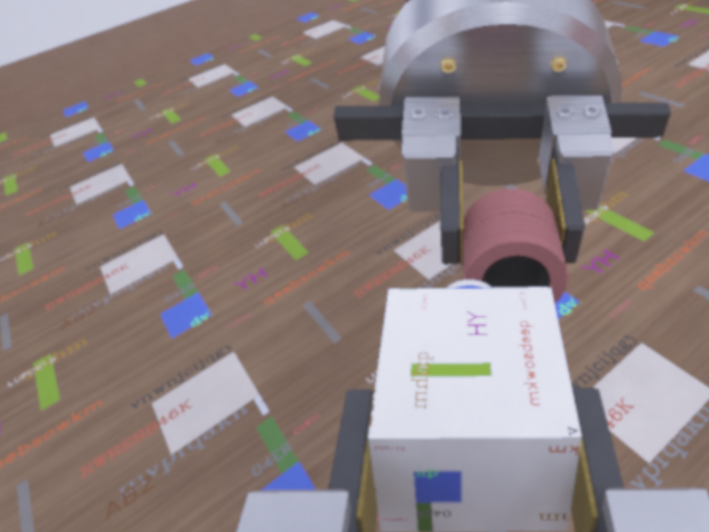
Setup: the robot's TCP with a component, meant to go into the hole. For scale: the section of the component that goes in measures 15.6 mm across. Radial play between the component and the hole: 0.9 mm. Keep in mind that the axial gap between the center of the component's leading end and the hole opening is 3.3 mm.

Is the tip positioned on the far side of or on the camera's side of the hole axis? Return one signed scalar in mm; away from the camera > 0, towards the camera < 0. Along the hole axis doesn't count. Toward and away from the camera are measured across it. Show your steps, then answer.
Tip at [468, 302], hole at [515, 282]
Gap along the axis ≈ 3.3 mm
Pushed straight in, it lands at [468, 293]
Its miss has a component of 8.1 px away from the camera
Scale that way ≈ 2.98 px/mm
Offset = 8.1 / 2.98 = 2.7 mm
Answer: 2.7
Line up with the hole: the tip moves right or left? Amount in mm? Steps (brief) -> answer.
Tip at [468, 302], hole at [515, 282]
Gap along the axis ≈ 3.3 mm
Pushed straight in, it lands at [468, 293]
Its miss has a component of 48.2 px left
Scale that way ≈ 3.93 px/mm
Offset = 48.2 / 3.93 = 12.3 mm
Answer: right, 12.3 mm
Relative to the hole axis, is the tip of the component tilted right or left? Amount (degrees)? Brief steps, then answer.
Tip at [468, 302]
30 mm back along its center line: [471, 404]
If it were straight, that would be at [471, 404]
The difference has a component of 0.0 px left
At about 4.8 px/mm, that's 0.0 / 4.8 = 0.0 mm
Its rear end leans asin(0.0 / 30) = 0° that way
Answer: 0 deg
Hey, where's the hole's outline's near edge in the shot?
[514, 255]
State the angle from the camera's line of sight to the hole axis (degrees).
42 deg
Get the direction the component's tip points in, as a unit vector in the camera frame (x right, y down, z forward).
[0.00, -0.50, 0.87]
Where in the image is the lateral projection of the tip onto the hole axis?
[517, 291]
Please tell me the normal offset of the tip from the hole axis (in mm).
12.6 mm
